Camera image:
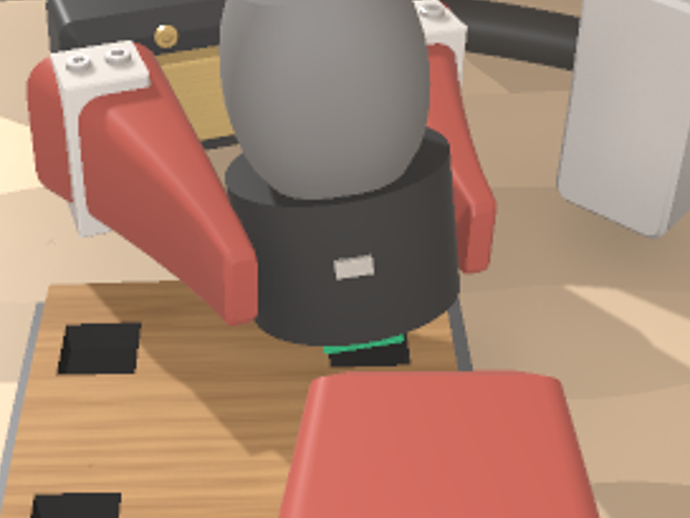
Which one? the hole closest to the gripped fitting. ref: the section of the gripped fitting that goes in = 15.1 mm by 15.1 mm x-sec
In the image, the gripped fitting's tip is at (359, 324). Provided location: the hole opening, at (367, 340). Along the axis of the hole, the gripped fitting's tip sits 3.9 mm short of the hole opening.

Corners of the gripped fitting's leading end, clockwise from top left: (319, 307), (391, 296), (401, 342), (326, 353)
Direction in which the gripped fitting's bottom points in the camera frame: [0.09, 0.75, 0.65]
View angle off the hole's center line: 50°
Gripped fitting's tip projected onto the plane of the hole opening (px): (359, 340)
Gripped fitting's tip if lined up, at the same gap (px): (368, 324)
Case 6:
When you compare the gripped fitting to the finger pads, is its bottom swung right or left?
Right
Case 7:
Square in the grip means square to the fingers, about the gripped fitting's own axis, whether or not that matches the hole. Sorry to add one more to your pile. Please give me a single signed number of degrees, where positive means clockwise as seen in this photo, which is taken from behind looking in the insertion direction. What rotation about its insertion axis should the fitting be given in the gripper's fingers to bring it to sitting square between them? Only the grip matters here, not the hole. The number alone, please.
-16
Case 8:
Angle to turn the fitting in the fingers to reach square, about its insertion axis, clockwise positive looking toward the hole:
-16°
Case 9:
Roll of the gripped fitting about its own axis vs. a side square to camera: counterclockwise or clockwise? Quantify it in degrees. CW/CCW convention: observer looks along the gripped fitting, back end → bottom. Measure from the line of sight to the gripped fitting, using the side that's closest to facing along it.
Counterclockwise, 1°
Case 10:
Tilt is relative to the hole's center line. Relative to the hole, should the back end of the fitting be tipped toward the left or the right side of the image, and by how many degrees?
Toward the right side, 7 degrees
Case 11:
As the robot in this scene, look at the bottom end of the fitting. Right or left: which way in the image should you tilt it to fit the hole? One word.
left
